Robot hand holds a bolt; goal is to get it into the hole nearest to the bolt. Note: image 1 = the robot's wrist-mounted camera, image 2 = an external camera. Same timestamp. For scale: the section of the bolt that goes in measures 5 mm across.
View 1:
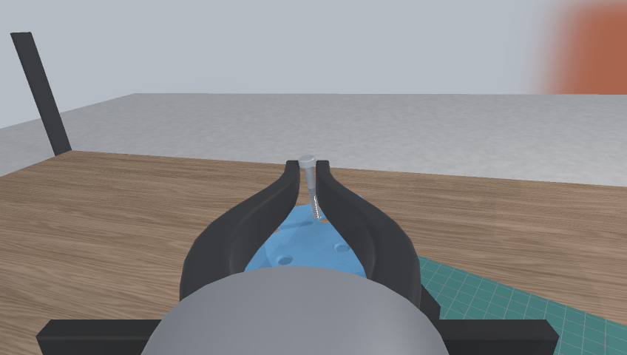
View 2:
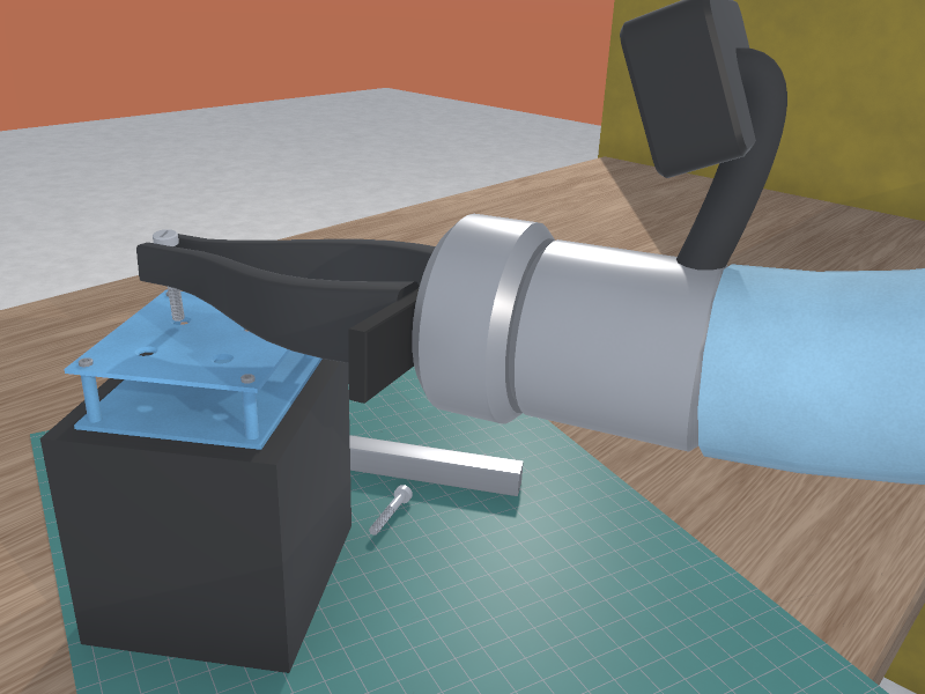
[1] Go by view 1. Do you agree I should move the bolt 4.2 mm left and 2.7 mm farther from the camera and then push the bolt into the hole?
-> Not yet. That move goes the wrong way. Tilt the bolt's back end 6° right and 2° farther from the camera, pivoting on its tip. Shift the bolt 4.2 mm right and 2.7 mm farther from the camera. Then guide it straight in.
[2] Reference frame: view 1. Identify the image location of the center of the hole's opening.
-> (324, 218)
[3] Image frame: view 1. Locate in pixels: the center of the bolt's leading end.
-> (317, 216)
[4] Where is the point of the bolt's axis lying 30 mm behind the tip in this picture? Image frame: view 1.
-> (308, 171)
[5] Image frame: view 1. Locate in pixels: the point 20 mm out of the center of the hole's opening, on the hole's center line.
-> (323, 188)
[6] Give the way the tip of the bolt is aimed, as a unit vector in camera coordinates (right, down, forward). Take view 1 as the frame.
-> [0.16, 0.89, 0.43]
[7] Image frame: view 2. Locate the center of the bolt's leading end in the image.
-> (178, 318)
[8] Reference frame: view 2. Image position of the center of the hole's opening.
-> (181, 320)
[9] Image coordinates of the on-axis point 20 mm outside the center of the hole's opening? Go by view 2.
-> (176, 276)
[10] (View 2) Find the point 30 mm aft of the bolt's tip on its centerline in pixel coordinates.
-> (167, 252)
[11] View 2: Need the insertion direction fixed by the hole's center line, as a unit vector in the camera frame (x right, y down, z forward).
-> [-0.04, 0.91, 0.42]
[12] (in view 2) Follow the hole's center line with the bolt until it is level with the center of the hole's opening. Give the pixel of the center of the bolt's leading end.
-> (179, 325)
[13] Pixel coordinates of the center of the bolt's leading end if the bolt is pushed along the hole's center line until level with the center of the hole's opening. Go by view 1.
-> (317, 221)
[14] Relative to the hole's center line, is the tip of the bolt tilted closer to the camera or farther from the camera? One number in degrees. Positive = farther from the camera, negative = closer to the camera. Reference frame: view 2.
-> 6
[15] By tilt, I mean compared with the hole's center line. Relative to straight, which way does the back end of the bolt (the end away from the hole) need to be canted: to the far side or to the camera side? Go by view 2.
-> Far side
